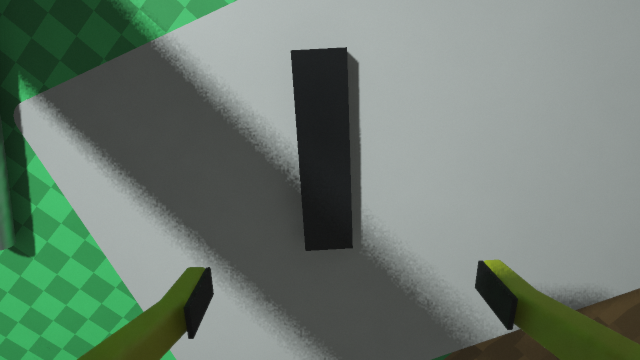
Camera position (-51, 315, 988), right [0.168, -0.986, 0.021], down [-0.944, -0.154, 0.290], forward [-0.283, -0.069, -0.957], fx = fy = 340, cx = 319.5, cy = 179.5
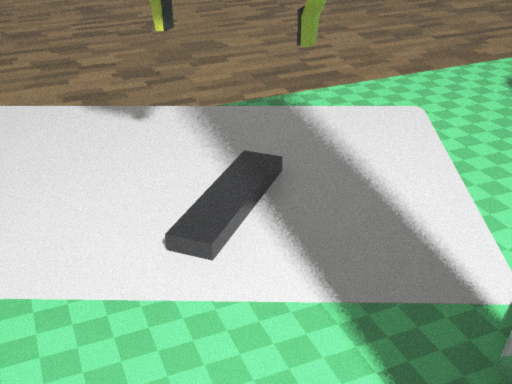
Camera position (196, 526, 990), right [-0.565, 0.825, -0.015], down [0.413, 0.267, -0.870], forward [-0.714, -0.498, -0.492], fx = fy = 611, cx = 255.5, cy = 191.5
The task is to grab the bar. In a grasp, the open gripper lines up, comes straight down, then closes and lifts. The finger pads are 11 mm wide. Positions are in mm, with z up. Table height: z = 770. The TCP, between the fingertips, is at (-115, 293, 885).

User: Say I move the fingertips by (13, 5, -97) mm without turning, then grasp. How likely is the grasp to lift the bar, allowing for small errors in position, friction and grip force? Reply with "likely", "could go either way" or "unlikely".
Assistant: unlikely

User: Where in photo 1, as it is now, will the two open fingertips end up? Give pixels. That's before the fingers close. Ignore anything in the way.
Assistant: (250, 168) and (401, 165)

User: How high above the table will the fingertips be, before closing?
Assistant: 18 mm

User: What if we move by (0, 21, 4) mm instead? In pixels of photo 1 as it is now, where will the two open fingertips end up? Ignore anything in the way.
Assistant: (145, 278) and (421, 271)

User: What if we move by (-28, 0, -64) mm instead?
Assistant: (241, 257) and (407, 253)

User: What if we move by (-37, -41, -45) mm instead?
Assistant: (312, 303) and (490, 298)

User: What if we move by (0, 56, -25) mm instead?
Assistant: (91, 226) and (318, 221)

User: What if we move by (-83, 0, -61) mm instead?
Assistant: (230, 342) and (386, 337)

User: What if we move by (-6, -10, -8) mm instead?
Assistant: (243, 284) and (485, 278)

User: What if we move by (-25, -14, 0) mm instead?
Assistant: (246, 343) and (492, 336)
